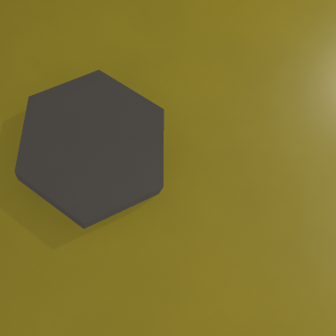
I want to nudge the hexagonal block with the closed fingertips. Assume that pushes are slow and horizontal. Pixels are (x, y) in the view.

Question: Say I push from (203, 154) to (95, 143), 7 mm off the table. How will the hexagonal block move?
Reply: It slides along with almost no turn.
